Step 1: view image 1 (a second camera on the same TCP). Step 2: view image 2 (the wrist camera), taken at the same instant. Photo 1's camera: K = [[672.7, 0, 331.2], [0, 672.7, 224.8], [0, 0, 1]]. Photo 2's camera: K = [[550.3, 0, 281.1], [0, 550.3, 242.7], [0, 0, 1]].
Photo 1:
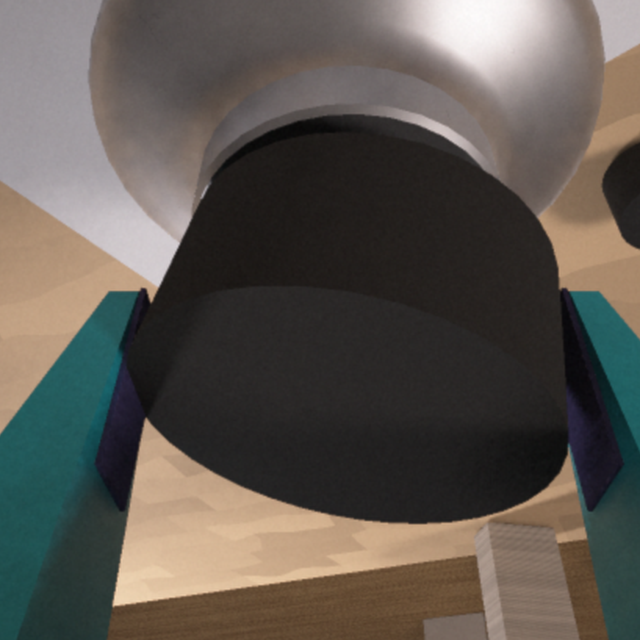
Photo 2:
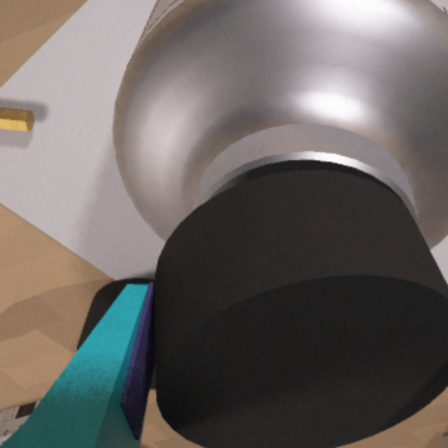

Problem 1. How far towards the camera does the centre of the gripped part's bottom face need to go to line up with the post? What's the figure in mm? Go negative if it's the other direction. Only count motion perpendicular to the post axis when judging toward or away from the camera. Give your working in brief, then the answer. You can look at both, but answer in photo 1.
Photo 1: leading end at (367, 277), post at (348, 238)
Photo 2: leading end at (290, 276), post at (303, 249)
Let g be the gap along the axis, d the offset away from photo 1's camera, and s the offset to the right in photo 1
s ≈ 3.0 mm
In photo 1 it looks 6.6 mm out along the axis: 0.72 g + 0.7 d - 0.01 s = 6.6
In photo 2 it looks 6.2 mm out along the axis: 0.71 g - 0.7 d + 0.02 s = 6.2
Solving: g = 8.9 mm, d = 0.3 mm
So: 0.3

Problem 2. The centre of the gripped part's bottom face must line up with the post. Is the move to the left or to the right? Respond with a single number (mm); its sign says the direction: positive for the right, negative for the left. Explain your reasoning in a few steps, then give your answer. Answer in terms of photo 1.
Leading end at (367, 277), post at (348, 238)
Gap along the axis ≈ 8.9 mm
Pushed straight on, it lands at (365, 239)
Its miss has a component of 17.2 px to the right
Scale that way ≈ 5.76 px/mm
Offset = 17.2 / 5.76 = 3.0 mm
So: -3.0

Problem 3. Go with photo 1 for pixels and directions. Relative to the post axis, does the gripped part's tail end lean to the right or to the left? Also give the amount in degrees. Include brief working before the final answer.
Leading end at (367, 277)
20 mm back along its center line: (346, 382)
If it were straight, that would be at (373, 383)
The difference has a component of 26.1 px to the left
At about 6.97 px/mm, that's 26.1 / 6.97 = 3.7 mm
Its tail end leans asin(3.7 / 20) = 11° that way, so its leading end points to the right
So: 11 degrees left
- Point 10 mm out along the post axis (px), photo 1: (349, 282)
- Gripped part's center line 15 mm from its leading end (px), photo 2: (303, 330)
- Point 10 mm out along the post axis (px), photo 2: (303, 281)
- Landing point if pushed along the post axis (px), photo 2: (290, 248)

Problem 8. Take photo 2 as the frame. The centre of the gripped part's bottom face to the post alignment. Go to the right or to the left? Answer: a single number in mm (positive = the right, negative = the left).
3.0

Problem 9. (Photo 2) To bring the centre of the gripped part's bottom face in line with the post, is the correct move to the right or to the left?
Right
